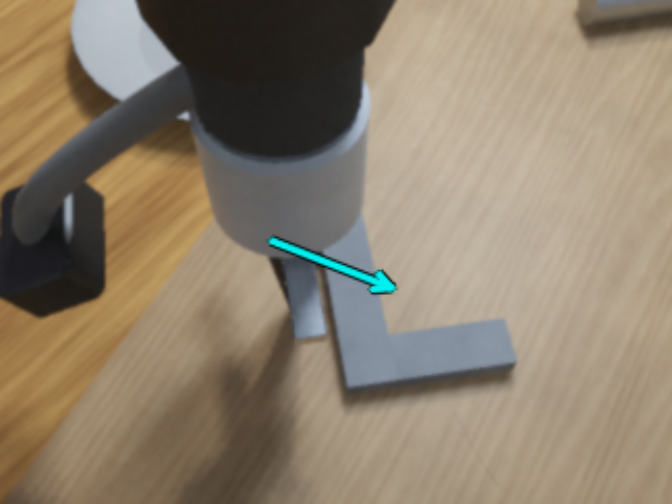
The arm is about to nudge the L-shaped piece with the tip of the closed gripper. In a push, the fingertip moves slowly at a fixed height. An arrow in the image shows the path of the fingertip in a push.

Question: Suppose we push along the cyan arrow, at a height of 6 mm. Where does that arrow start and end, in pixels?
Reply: From (272, 241) to (391, 287)

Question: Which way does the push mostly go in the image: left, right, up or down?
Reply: right

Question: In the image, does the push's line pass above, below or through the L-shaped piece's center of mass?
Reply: Above it

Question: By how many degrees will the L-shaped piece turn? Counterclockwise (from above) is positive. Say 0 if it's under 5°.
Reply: -22
